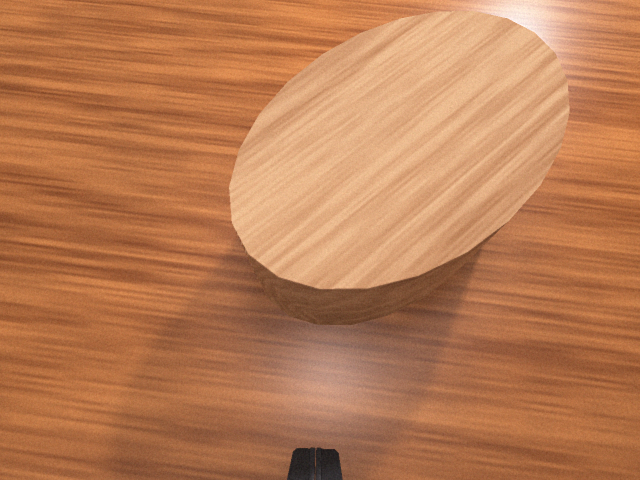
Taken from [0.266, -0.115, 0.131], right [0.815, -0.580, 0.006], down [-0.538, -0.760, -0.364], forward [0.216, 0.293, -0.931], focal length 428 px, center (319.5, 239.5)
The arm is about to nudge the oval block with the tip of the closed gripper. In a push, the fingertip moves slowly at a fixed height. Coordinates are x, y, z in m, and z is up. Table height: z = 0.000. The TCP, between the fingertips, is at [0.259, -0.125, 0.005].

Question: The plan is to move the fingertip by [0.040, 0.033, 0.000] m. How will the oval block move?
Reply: It slides along with almost no turn.
